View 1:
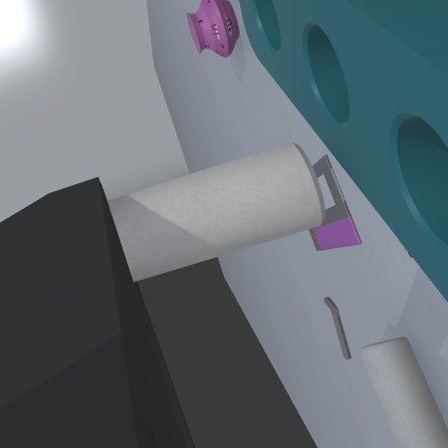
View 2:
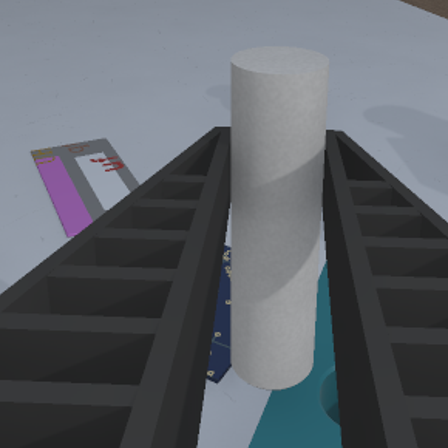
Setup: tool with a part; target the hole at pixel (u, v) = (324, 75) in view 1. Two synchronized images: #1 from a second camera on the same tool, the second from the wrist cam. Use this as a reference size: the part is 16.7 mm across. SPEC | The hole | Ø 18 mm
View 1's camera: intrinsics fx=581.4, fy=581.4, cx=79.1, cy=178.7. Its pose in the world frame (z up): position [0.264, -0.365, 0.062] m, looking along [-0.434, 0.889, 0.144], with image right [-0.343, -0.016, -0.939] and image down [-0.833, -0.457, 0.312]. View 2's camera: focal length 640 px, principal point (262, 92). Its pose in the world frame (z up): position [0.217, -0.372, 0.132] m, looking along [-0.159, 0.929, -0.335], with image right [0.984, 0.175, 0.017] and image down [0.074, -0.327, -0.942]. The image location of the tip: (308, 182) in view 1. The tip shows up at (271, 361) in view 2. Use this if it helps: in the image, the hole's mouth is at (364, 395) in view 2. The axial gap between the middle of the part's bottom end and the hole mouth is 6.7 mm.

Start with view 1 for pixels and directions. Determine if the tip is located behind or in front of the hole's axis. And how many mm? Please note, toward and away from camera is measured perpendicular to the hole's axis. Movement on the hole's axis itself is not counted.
7.6 mm behind

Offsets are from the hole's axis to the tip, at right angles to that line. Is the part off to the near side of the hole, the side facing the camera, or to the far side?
far
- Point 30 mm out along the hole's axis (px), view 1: (159, 131)
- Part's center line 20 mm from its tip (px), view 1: (205, 214)
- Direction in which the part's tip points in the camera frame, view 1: [0.94, -0.31, -0.14]
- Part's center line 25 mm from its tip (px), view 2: (274, 255)
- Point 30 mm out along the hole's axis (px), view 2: (375, 270)
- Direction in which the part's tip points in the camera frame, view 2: [-0.02, 0.94, 0.33]
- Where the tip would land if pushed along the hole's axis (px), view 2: (271, 387)
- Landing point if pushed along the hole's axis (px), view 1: (344, 171)
